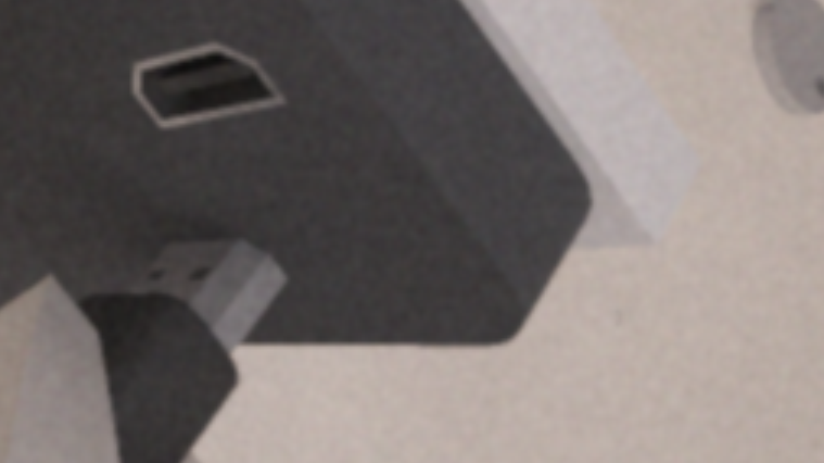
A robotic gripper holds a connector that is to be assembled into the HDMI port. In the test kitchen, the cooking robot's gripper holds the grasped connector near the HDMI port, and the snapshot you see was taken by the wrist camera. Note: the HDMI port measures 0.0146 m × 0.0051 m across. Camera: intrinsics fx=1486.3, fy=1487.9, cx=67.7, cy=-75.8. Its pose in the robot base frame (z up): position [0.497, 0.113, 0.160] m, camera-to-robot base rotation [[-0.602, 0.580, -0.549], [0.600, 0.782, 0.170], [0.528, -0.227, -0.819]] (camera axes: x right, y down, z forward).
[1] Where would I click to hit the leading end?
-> (220, 258)
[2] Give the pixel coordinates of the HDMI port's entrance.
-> (197, 84)
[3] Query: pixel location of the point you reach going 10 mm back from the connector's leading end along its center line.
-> (153, 344)
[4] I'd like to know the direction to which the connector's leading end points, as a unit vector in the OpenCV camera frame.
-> [0.60, -0.58, 0.55]
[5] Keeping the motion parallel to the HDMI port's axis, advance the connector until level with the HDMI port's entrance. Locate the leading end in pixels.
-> (221, 257)
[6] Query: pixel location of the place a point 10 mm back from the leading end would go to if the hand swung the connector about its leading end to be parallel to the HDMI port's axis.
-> (153, 344)
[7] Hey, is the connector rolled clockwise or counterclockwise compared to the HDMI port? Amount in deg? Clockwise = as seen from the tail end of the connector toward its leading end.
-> clockwise, 1°
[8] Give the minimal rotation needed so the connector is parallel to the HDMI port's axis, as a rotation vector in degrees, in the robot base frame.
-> [0, 0, 0]
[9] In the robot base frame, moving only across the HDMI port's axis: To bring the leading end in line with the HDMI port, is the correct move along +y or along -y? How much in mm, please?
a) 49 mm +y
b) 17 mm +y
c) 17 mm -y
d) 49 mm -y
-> c
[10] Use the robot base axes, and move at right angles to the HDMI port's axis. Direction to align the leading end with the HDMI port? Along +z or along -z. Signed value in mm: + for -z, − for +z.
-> -13
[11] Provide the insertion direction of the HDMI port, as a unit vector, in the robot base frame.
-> [-1.00, 0.00, 0.00]
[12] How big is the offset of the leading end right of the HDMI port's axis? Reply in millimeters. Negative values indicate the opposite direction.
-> 10
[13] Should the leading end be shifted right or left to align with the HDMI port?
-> left
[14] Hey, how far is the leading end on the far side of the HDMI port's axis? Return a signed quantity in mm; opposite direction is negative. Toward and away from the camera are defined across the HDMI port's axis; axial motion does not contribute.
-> 19
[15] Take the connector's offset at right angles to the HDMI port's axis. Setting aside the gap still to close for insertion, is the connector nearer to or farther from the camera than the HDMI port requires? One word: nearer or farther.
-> farther
